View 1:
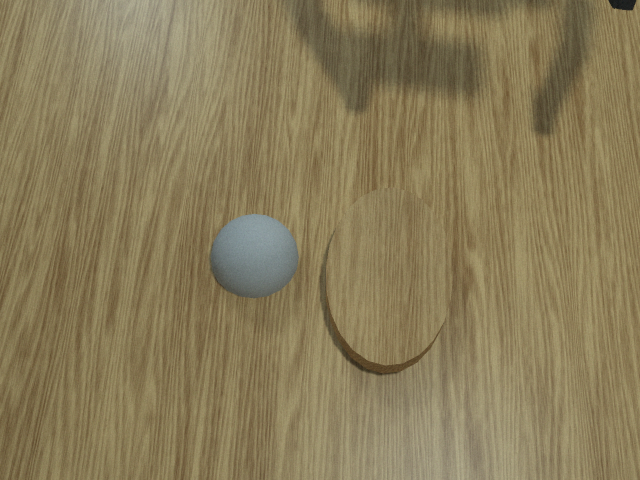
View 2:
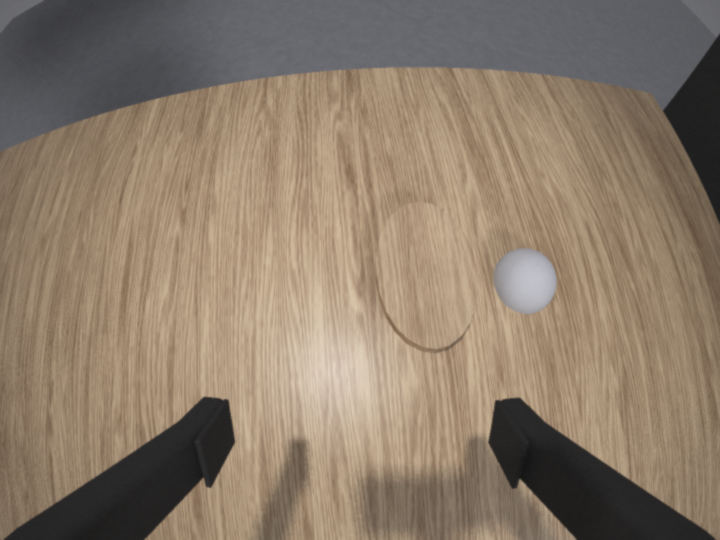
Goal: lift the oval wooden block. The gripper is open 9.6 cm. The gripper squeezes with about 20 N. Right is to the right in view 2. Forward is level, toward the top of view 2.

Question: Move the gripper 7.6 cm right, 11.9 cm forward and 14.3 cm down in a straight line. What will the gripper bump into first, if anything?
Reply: The dome
